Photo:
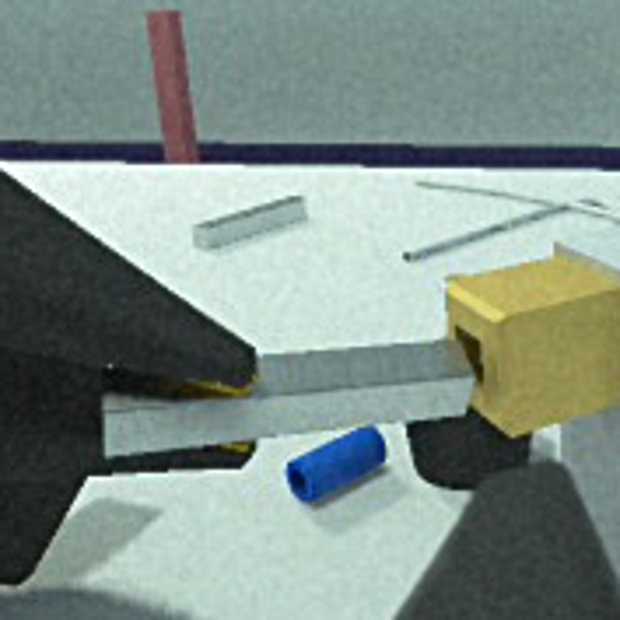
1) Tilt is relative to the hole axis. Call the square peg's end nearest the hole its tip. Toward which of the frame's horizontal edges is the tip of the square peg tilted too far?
Toward the bottom edge
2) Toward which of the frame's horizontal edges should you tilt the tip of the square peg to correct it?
Toward the top edge
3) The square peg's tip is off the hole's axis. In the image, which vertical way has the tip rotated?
Down
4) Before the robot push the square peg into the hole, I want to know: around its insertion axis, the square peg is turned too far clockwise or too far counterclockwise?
Too far clockwise
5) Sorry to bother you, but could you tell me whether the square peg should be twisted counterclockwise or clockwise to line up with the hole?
Counterclockwise
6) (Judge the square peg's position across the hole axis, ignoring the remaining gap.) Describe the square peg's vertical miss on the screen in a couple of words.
Too far down
